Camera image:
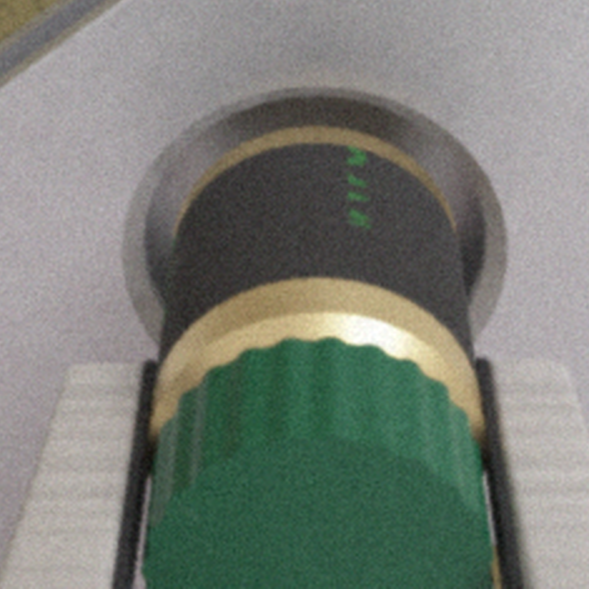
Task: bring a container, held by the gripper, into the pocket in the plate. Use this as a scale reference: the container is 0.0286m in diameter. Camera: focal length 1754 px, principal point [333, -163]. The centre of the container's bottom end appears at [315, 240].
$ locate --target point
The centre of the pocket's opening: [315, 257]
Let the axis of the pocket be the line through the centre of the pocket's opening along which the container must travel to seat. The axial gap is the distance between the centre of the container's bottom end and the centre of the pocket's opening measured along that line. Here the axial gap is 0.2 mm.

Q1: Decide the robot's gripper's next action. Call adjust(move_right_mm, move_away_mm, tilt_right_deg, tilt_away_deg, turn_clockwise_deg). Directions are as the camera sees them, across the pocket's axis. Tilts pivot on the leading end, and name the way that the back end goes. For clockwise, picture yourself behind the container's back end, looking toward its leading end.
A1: adjust(0.0, 2.1, 0, 0, 0)
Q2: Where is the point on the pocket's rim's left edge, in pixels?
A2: [141, 258]
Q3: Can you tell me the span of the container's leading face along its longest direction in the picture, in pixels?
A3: 242 px
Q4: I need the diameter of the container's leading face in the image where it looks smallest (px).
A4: 206 px
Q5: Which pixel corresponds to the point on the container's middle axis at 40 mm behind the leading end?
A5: [317, 522]
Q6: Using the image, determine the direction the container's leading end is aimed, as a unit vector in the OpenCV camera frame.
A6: [-0.02, -0.35, 0.94]
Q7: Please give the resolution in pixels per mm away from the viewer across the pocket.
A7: 8.4
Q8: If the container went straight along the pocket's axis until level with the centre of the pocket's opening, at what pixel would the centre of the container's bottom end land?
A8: [315, 239]
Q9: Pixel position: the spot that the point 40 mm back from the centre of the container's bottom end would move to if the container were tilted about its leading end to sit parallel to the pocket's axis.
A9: [316, 523]
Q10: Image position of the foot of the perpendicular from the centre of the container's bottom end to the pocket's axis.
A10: [315, 258]
